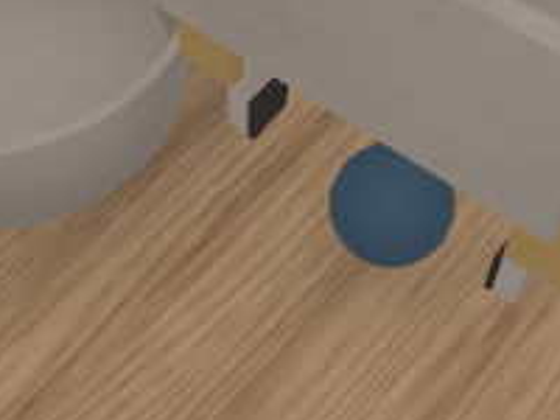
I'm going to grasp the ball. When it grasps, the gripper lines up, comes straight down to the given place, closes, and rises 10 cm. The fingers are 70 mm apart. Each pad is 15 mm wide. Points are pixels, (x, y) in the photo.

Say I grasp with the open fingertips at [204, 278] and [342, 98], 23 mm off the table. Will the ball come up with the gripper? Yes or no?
No
